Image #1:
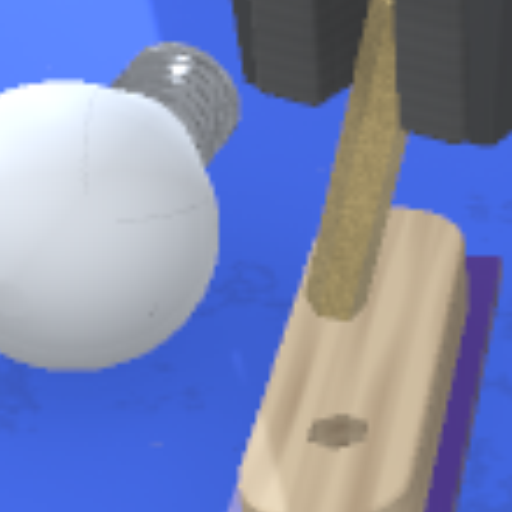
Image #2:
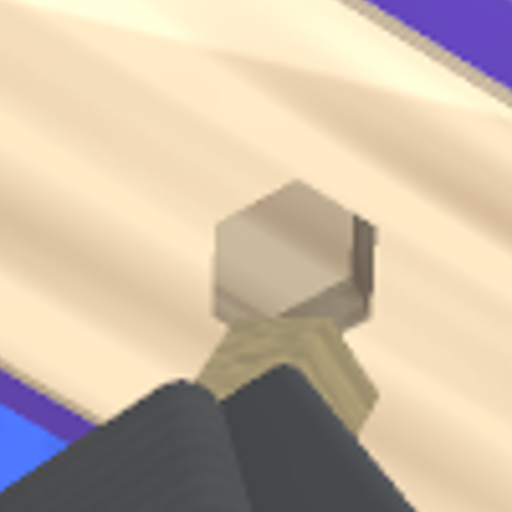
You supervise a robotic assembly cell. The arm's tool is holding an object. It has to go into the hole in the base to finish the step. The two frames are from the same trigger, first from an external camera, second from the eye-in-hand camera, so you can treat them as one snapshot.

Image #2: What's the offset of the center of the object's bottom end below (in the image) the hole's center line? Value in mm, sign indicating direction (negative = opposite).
+0.5
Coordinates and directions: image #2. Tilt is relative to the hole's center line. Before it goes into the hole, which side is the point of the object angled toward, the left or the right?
It's angled toward the right.
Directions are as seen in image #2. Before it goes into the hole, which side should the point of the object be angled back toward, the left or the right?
It should be angled back toward the left.
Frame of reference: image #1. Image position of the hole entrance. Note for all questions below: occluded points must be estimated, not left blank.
(338, 431)
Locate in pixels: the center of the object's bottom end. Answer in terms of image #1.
(334, 303)
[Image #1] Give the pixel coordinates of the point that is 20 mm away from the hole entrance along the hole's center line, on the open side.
(323, 285)
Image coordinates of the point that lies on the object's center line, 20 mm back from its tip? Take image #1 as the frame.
(365, 171)
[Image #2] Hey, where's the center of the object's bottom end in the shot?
(290, 389)
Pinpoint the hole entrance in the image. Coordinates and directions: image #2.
(293, 271)
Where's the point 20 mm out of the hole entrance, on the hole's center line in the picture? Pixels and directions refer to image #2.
(342, 387)
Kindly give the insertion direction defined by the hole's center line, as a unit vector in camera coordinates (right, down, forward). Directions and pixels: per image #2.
[-0.02, -0.35, 0.94]
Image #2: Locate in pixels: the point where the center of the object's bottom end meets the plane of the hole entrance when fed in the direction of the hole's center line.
(250, 282)
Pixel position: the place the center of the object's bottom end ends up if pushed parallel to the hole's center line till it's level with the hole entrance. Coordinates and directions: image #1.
(348, 437)
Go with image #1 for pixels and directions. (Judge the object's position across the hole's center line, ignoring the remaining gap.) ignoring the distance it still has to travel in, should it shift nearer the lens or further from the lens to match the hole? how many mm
further from the lens, 1.5 mm
